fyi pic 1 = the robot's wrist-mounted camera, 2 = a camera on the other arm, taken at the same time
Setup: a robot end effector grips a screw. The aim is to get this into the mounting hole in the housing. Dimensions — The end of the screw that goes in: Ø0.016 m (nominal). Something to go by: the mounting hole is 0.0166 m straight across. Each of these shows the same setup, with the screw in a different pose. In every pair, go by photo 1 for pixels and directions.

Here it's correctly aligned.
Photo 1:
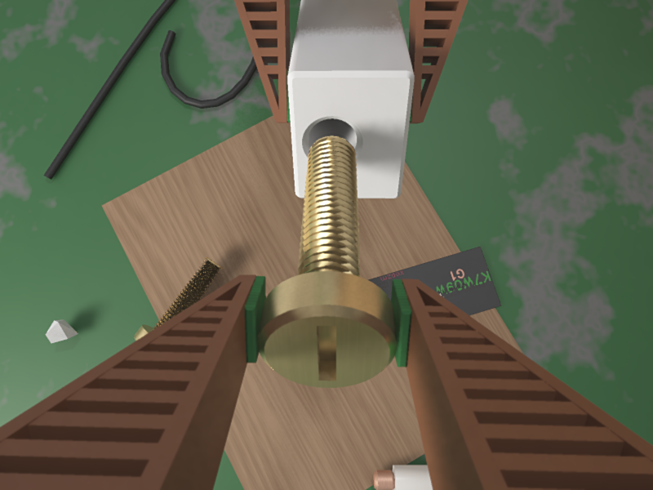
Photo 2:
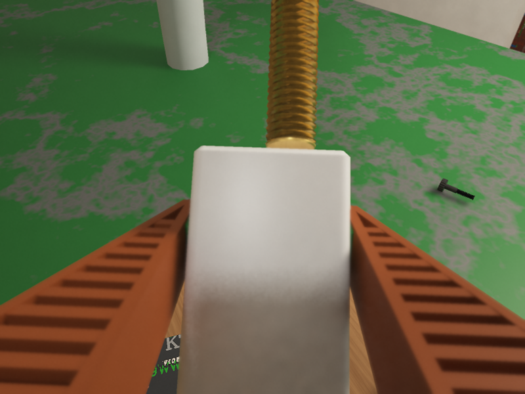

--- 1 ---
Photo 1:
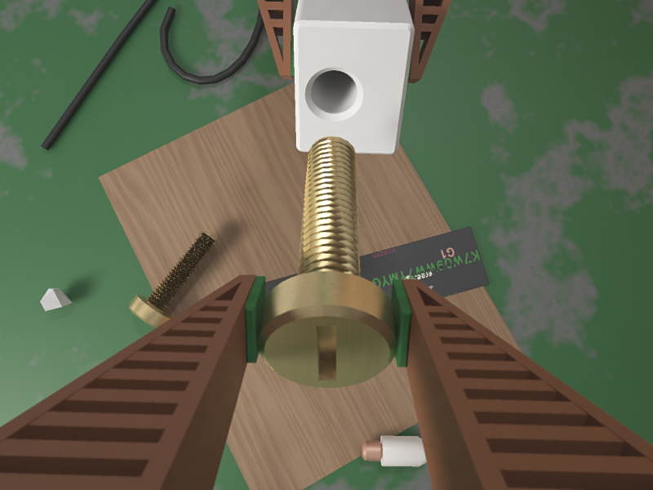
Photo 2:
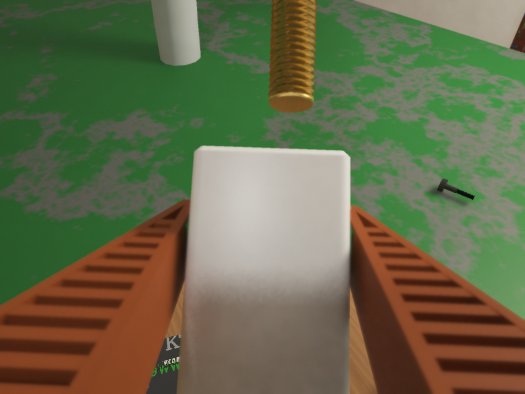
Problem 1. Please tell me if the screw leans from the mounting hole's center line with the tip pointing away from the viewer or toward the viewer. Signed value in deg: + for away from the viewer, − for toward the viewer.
0

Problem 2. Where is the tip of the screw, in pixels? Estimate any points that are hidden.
x=332, y=155

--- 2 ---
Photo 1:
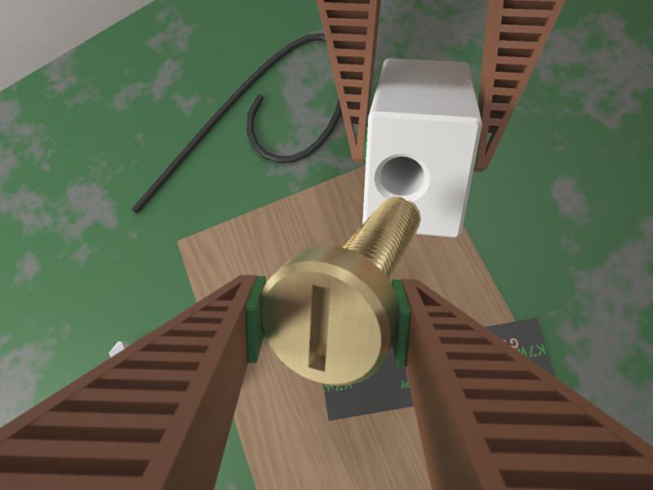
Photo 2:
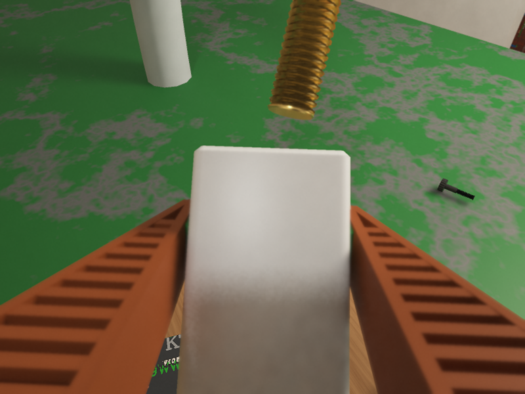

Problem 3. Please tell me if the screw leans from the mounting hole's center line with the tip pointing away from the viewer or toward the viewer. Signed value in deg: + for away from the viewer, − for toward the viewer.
12

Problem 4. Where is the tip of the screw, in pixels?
x=398, y=217

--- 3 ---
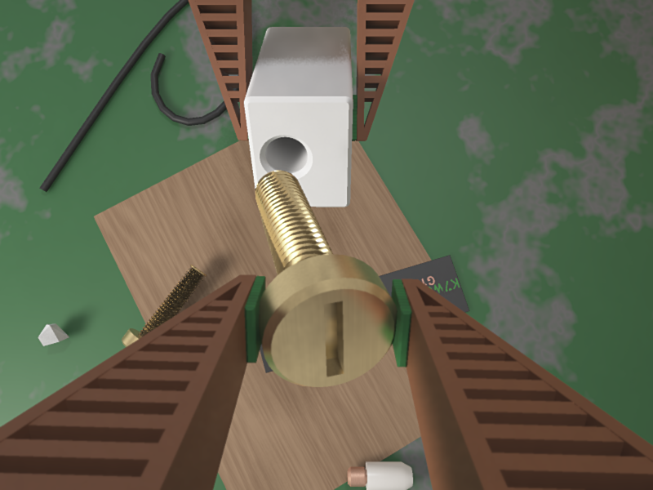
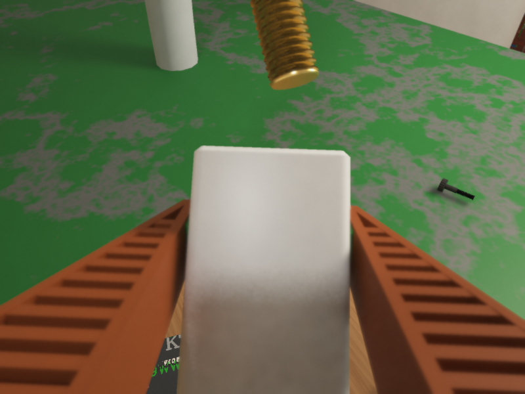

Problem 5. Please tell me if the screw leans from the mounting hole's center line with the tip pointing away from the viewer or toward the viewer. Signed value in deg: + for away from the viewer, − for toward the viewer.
13

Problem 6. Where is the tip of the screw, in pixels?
x=277, y=190

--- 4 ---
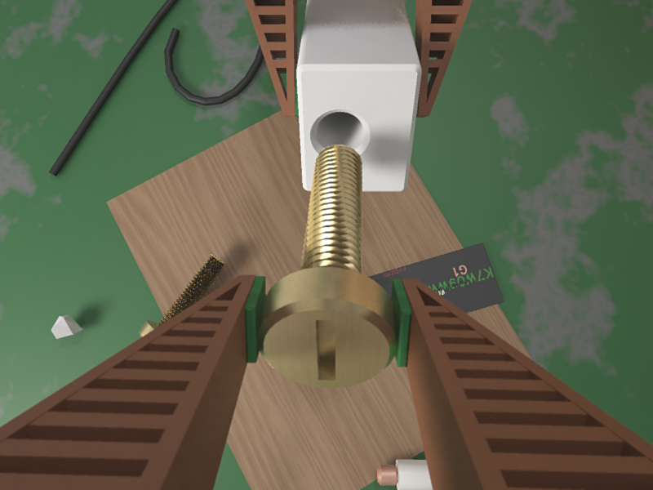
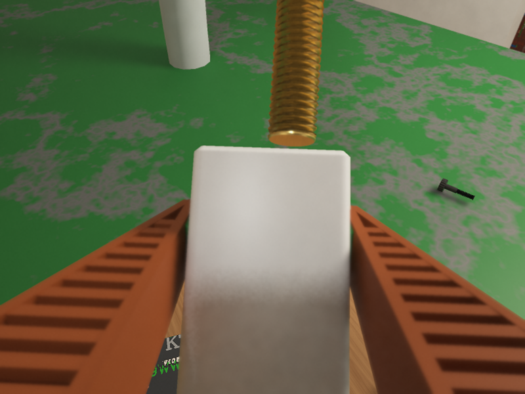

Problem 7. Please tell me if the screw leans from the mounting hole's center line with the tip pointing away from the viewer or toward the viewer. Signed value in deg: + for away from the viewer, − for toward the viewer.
3

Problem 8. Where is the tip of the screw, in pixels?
x=338, y=164

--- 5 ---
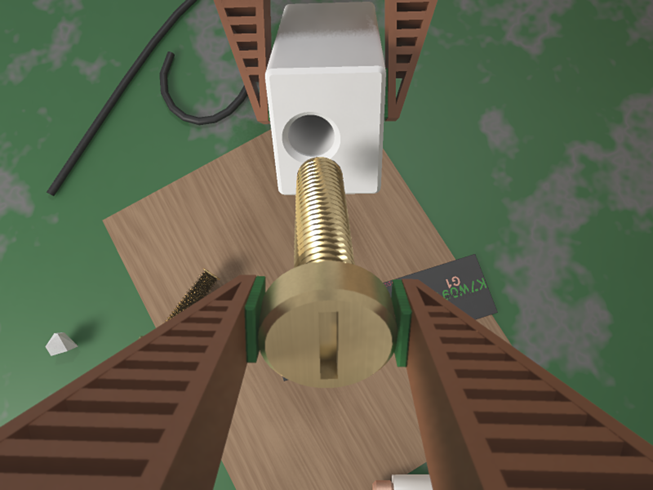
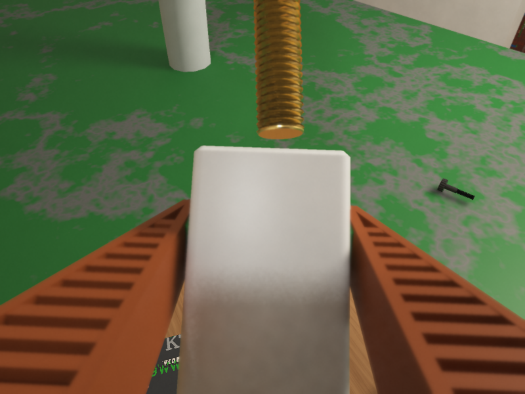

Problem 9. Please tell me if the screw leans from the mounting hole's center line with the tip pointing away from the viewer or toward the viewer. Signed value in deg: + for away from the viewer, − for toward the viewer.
5

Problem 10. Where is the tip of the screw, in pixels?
x=319, y=176
